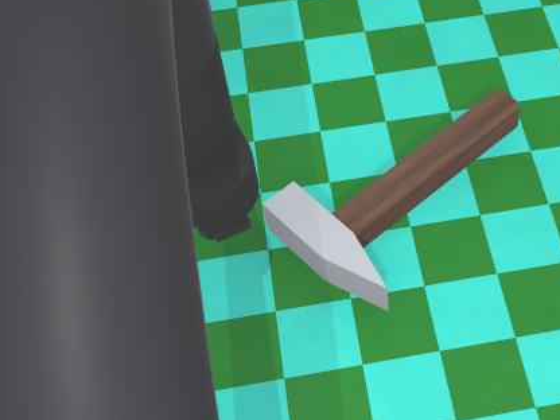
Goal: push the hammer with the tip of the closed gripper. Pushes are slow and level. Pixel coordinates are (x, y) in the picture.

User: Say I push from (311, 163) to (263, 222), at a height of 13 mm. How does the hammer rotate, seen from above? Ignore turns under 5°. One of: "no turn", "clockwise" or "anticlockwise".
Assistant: anticlockwise
